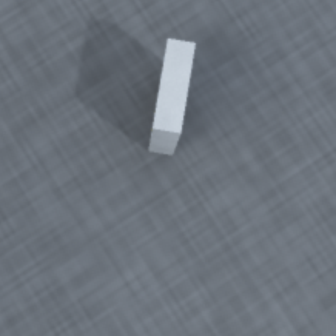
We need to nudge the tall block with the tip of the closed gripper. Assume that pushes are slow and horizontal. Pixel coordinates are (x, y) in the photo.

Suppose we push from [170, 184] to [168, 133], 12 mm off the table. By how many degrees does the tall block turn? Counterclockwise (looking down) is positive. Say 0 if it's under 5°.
0
